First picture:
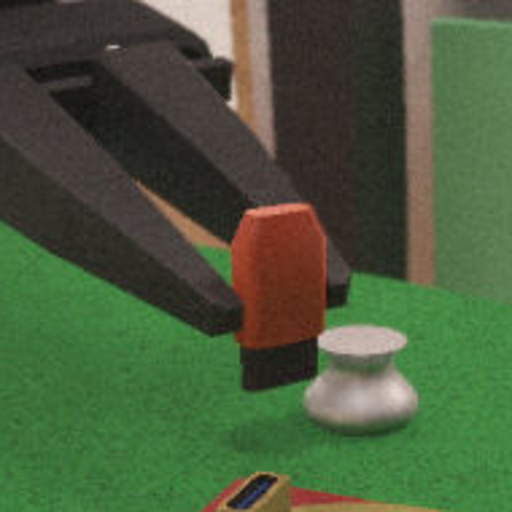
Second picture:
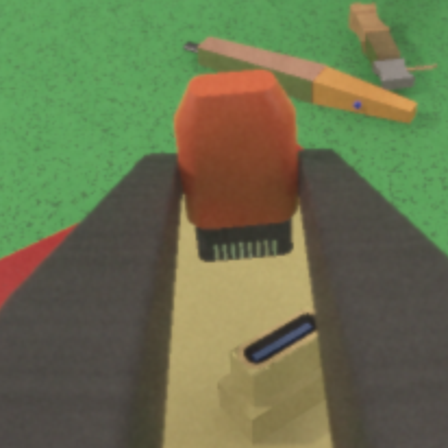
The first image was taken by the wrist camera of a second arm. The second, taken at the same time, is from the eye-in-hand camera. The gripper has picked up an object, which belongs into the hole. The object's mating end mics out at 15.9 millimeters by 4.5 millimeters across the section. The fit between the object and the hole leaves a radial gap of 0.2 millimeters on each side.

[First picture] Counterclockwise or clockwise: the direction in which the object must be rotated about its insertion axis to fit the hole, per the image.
counterclockwise

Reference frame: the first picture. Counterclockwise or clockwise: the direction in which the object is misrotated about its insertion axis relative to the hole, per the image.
clockwise

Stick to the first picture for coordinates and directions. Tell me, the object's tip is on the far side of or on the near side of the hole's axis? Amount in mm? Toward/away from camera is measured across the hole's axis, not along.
far side, 2 mm

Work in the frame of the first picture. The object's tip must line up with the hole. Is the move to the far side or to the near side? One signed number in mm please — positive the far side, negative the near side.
-2

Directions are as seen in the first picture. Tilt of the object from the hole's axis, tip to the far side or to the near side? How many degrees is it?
far side, 0.7°

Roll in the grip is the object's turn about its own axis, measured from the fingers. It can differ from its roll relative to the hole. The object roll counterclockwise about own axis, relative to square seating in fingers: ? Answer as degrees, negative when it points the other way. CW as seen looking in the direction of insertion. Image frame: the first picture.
2.6

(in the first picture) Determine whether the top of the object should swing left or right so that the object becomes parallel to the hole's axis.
left

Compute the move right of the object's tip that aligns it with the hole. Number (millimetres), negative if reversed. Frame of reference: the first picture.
-6

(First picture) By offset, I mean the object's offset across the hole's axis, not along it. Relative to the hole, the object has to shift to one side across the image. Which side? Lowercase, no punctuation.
left
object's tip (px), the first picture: (279, 382)
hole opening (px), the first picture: (252, 491)
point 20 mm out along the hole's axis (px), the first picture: (247, 396)
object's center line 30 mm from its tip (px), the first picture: (278, 227)
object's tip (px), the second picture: (245, 250)
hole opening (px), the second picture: (282, 338)
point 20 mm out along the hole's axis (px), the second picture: (282, 263)
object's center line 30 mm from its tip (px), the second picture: (233, 102)
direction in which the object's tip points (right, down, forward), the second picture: [0.06, 0.82, 0.57]
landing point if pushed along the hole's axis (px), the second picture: (249, 332)
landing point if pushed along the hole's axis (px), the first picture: (283, 487)
